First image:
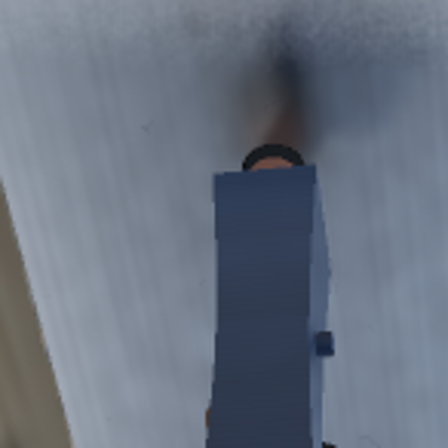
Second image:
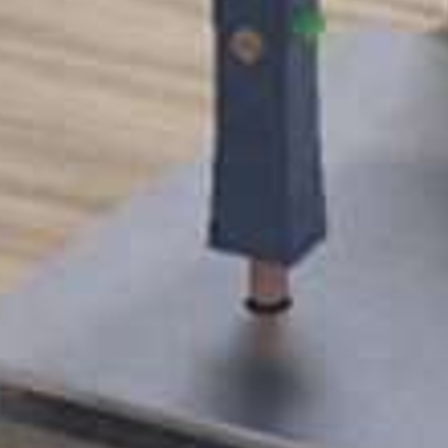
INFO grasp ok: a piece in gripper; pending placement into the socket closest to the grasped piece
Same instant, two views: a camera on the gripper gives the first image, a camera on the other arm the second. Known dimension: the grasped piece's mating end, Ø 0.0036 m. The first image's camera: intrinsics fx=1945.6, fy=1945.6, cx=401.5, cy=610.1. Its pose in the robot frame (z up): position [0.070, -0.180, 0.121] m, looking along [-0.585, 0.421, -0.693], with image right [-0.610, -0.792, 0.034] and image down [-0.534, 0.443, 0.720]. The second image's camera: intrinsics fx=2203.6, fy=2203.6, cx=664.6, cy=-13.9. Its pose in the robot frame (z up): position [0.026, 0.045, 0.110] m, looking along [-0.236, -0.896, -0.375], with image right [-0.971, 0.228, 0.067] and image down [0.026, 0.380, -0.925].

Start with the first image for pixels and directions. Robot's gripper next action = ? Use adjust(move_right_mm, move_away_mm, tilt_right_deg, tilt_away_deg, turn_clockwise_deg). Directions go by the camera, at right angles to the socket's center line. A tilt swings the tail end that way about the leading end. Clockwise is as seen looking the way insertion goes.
adjust(0.0, 0.0, 0, 0, 0)
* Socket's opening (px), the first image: [274, 171]
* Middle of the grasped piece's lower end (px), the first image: [274, 179]
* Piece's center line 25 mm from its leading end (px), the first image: [269, 417]
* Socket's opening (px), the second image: [268, 302]
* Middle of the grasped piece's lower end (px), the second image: [268, 294]
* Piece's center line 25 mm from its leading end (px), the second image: [266, 39]
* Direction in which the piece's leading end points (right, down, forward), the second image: [-0.06, 0.93, 0.37]
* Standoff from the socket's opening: 1 mm
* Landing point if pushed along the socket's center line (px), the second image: [268, 302]
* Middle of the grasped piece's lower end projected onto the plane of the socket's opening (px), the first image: [274, 171]
